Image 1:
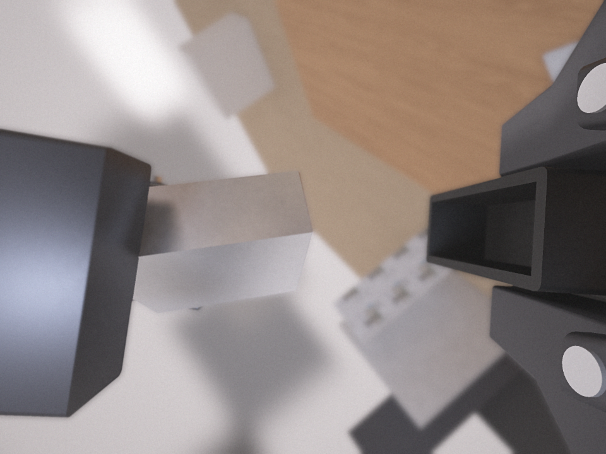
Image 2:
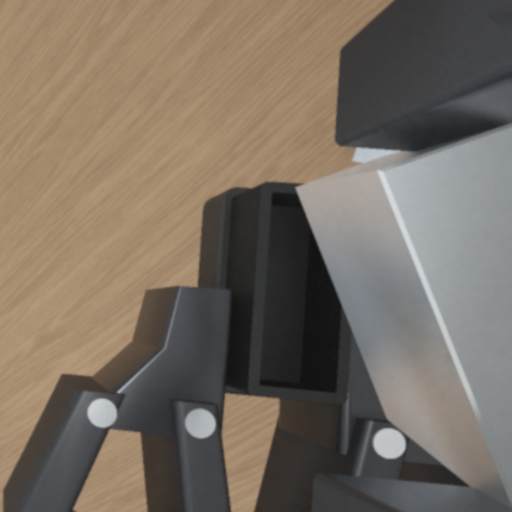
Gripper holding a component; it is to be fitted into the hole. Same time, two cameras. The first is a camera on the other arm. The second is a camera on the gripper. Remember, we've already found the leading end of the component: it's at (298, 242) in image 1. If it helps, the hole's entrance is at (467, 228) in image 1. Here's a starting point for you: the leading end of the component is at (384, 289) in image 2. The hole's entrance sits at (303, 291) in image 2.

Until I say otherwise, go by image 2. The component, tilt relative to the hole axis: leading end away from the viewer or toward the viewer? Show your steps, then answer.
If it were straight, the component would be seen about 30° from end-on
It's seen about 18° from end-on
Its back end leans 30 - 18 = 12° toward the viewer, so its leading end points away from the viewer
So: away
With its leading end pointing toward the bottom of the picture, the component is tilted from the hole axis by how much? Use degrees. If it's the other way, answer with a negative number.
-7
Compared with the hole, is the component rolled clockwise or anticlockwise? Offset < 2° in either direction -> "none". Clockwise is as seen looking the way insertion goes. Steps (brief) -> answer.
Across its leading end, its midline runs from (337, 172) to (431, 408)
Matched to the hole, that would run from (400, 162) to (368, 411)
So it's rolled about 25° anticlockwise
So: anticlockwise
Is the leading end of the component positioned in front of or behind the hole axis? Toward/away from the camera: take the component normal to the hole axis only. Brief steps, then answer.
Image 2: leading end at (384, 289), hole at (303, 291)
Image 1: leading end at (298, 242), hole at (467, 228)
Let g be the gap along the axis, d the offset away from image 2's camera, and s the offset downward in image 2
s ≈ 0.1 mm
In image 2 it looks 7.7 mm out along the axis: 0.42 g + 0.91 d = 7.7
In image 1 it looks 24.1 mm out along the axis: 0.89 g + 0.07 d - 0.45 s = 24.1
Solving: g = 27.5 mm, d = -4.2 mm
So: in front
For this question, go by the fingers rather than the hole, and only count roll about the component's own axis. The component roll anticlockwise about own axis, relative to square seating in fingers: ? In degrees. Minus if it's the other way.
24
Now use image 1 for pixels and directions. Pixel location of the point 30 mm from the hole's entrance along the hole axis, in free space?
(284, 216)
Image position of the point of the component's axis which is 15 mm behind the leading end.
(203, 256)
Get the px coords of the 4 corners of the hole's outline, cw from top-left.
(431, 202), (536, 181), (531, 276), (428, 255)
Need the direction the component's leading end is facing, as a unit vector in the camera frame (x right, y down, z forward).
[0.98, -0.13, 0.14]
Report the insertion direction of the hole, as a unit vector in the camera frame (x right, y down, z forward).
[1.00, 0.07, 0.00]
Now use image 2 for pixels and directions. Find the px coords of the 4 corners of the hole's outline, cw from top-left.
(272, 192), (348, 196), (336, 393), (259, 385)
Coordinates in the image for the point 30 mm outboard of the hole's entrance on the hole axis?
(440, 286)
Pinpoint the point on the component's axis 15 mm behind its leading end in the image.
(447, 306)
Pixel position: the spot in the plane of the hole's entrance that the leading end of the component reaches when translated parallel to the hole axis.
(275, 292)
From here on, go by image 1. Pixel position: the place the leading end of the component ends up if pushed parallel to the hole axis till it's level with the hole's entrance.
(467, 253)
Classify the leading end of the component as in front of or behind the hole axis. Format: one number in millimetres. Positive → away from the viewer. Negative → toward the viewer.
-0.5
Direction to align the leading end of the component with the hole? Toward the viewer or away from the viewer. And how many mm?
0.5 mm away
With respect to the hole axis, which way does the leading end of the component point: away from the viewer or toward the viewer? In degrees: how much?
8° away
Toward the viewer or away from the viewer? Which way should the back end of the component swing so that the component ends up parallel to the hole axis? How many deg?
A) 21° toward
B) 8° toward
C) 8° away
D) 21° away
C
